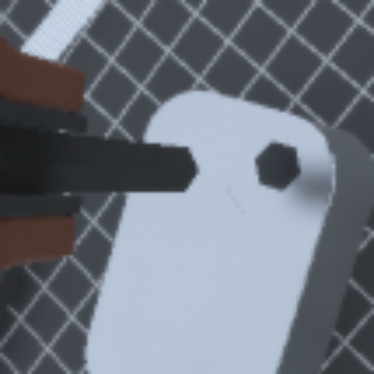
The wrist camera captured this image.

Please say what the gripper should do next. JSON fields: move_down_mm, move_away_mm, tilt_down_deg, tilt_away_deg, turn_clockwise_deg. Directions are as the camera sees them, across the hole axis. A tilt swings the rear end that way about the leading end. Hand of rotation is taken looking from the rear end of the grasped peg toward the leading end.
{"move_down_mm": -2.8, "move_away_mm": -4.9, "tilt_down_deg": -1, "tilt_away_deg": 6, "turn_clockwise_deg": 12}
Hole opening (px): (277, 166)
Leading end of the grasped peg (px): (174, 168)
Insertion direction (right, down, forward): [0.45, 0.00, 0.89]
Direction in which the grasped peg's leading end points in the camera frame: [0.35, -0.03, 0.93]
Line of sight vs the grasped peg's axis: 21.0°
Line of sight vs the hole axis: 21.5°
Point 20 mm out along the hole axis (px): (231, 158)
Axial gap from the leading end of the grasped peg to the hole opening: 29.4 mm
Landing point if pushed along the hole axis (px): (249, 178)
